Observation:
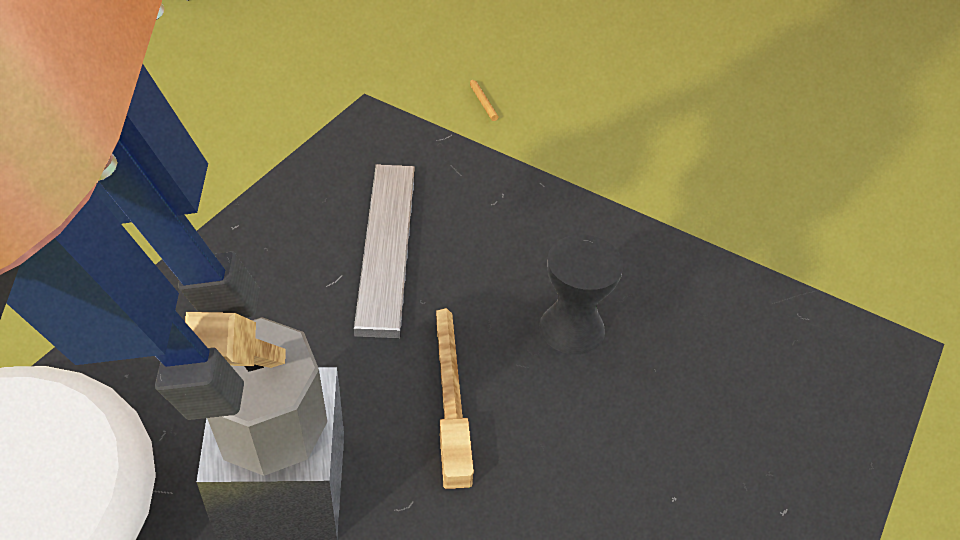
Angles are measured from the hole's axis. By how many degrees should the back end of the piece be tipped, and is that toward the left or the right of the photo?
9.6°, toward the right.
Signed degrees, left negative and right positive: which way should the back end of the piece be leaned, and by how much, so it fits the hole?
+9.6°
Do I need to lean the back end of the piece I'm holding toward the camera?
No.
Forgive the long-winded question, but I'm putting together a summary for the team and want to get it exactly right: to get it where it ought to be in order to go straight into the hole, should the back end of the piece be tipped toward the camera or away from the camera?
Away
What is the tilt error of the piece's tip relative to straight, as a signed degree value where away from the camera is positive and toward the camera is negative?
+26.6°
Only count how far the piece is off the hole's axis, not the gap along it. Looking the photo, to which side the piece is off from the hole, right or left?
Right
